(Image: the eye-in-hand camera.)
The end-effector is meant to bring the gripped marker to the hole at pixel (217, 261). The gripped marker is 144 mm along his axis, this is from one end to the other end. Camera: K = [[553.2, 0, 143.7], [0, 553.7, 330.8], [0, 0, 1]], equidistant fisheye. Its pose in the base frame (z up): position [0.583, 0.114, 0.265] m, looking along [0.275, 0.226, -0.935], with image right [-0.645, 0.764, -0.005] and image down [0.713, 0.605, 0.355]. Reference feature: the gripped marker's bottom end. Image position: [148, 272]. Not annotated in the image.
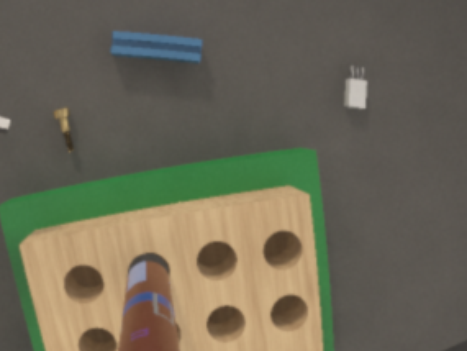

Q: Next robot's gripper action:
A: Shift the gripped marker 26.7 mm right and 4.0 mm up in the image. Then push it straight in.
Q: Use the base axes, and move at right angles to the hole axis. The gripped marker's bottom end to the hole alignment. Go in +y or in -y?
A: +y
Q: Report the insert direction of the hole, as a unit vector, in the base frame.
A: [0.00, 0.00, -1.00]
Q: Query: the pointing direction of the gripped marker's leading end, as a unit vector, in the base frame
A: [0.00, 0.00, -1.00]
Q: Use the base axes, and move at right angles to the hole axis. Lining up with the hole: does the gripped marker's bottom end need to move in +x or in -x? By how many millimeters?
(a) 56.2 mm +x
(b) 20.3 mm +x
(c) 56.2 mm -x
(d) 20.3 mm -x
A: d
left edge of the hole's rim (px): [196, 260]
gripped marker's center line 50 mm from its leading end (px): [148, 314]
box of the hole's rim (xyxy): [196, 240, 237, 280]
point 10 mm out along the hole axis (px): [220, 267]
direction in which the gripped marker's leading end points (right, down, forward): [0.00, -0.36, 0.93]
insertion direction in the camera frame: [0.01, -0.36, 0.93]
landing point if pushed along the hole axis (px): [148, 270]
